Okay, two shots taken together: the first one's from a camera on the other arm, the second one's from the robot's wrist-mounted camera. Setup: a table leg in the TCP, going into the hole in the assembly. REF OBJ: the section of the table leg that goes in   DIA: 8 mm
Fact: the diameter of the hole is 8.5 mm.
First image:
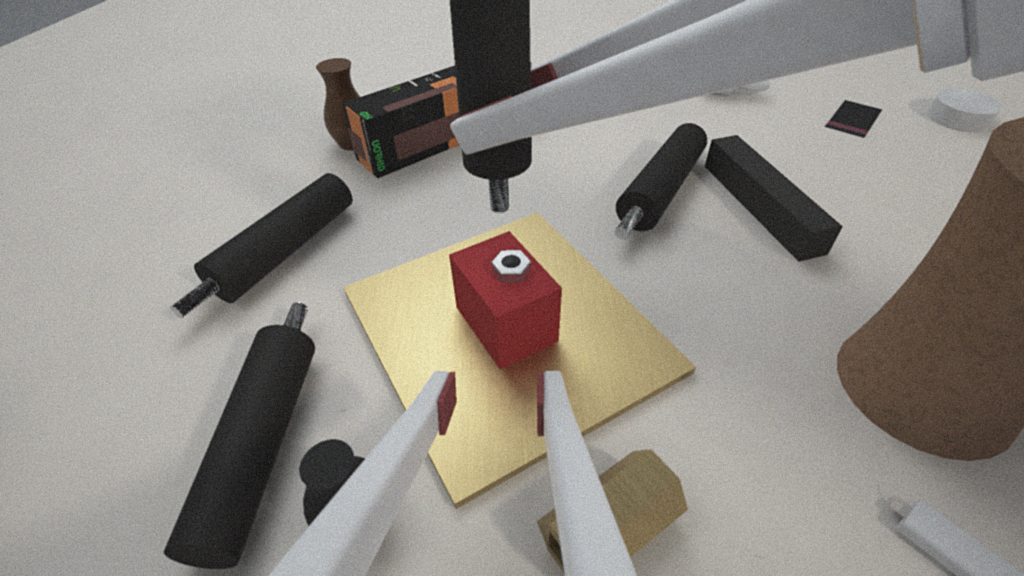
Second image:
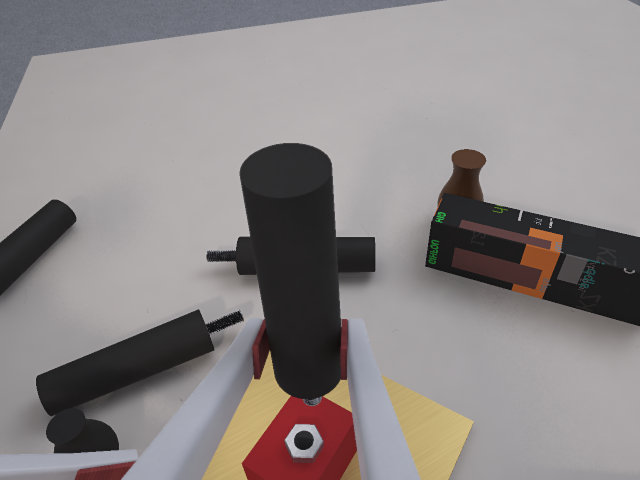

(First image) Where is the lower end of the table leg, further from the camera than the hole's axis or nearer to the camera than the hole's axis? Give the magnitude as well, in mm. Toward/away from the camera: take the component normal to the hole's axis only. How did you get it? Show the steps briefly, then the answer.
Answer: The first image: tip at (499, 208), hole at (511, 261)
The second image: tip at (312, 397), hole at (303, 440)
Let g be the gap along the axis, d the offset away from the first image's camera, and s the offset to the right in the first image
s ≈ -3.8 mm
In the first image it looks 21.6 mm out along the axis: 0.74 g + 0.68 d + 0.01 s = 21.6
In the second image it looks 5.9 mm across the axis (right is positive): 0.94 d + 0.33 s = 5.9
Solving: g = 22.2 mm, d = 7.6 mm
Final answer: 7.6 mm further

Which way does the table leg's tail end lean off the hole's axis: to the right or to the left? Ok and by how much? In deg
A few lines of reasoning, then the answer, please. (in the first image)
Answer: Tip at (499, 208)
50 mm back along its center line: (493, 87)
If it were straight, that would be at (493, 87)
The difference has a component of 0.0 px to the left
At about 2.97 px/mm, that's 0.0 / 2.97 = 0.0 mm
Its tail end leans asin(0.0 / 50) = 0° that way
Final answer: 0°

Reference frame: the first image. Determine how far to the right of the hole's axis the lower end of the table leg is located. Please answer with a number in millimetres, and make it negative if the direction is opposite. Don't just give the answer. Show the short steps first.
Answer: Tip at (499, 208), hole at (511, 261)
Gap along the axis ≈ 22.4 mm
Pushed straight in, it lands at (501, 249)
Its miss has a component of 8.9 px to the left
Scale that way ≈ 2.34 px/mm
Offset = 8.9 / 2.34 = 3.8 mm
Final answer: -3.8

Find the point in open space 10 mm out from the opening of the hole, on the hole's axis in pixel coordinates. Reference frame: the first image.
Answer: (510, 243)

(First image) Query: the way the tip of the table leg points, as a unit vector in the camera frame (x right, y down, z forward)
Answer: [0.02, 0.70, 0.71]

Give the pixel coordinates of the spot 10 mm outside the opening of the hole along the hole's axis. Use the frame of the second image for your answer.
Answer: (302, 429)

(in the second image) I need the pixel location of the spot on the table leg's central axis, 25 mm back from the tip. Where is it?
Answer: (308, 362)

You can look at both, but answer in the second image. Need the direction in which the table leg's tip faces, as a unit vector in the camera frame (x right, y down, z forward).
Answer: [0.05, 0.72, 0.69]

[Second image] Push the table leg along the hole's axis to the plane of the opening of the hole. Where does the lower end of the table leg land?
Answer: (315, 424)
